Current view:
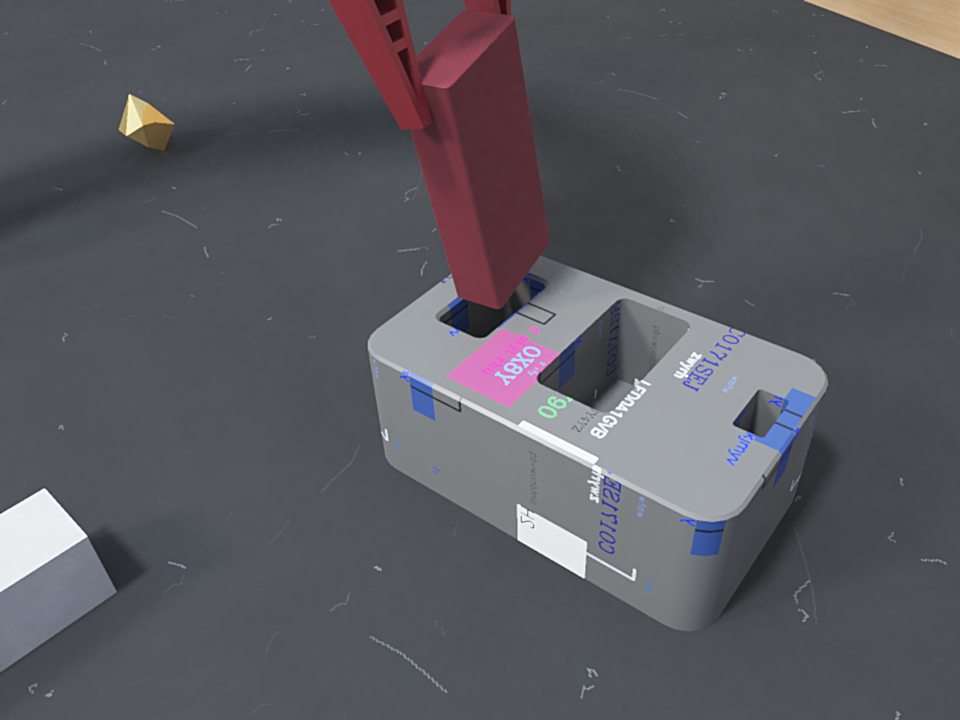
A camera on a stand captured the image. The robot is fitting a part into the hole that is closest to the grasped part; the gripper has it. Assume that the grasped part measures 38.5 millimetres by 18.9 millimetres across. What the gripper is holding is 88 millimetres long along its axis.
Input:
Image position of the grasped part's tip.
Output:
[504, 268]

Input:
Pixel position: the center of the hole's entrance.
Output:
[493, 299]

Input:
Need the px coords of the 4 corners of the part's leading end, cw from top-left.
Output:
[508, 228], [551, 240], [500, 310], [455, 297]

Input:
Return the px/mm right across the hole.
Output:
2.7

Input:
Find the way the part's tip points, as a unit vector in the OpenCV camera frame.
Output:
[0.17, 0.64, 0.75]

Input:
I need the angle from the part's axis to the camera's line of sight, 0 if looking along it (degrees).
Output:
48

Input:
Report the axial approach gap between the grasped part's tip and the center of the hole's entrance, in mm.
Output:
8

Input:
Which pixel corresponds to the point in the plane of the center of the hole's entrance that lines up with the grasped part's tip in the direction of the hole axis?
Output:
[505, 287]

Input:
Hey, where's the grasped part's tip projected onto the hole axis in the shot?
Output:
[492, 280]

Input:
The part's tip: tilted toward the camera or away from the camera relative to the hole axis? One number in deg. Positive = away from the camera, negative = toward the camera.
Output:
9

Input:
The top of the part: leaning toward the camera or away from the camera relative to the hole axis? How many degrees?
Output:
9° toward

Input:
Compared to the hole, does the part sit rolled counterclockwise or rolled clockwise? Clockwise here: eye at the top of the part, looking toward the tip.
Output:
Counterclockwise

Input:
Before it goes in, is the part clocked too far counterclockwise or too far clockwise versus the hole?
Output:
counterclockwise

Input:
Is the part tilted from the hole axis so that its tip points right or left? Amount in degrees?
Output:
8° right

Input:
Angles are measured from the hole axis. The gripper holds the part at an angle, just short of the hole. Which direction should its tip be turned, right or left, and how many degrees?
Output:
Left, 8 degrees

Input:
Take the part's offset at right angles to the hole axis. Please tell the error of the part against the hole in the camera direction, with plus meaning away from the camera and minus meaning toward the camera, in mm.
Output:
+7 mm

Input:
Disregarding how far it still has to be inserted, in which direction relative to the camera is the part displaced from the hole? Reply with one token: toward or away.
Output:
away

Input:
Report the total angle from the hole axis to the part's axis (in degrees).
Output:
12
